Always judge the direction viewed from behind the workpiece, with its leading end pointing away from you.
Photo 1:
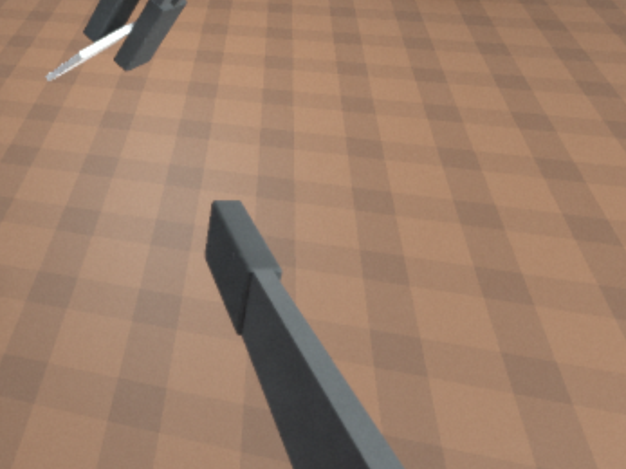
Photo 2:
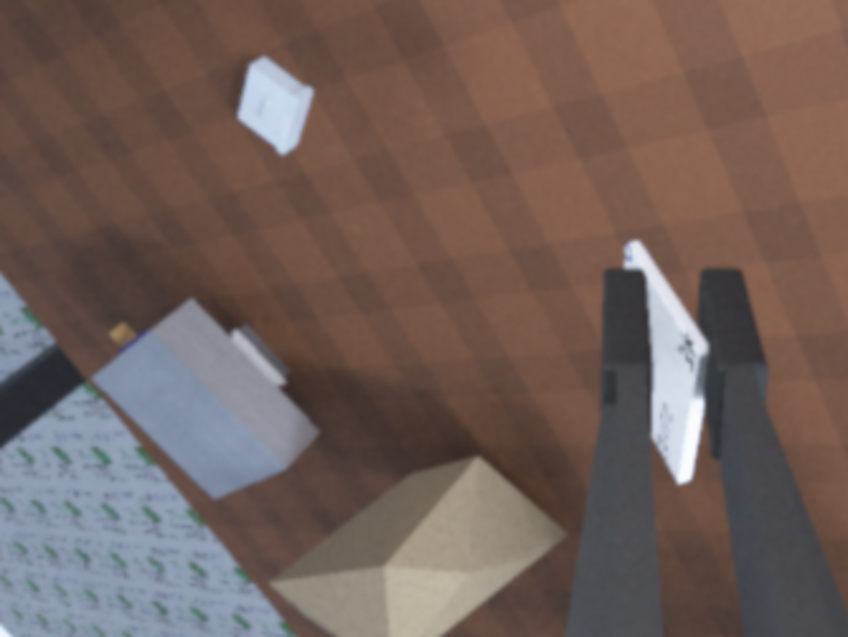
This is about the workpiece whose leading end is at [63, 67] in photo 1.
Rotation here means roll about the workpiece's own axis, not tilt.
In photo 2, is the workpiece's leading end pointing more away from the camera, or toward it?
Away

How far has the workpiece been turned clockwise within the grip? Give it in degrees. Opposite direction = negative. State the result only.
-24
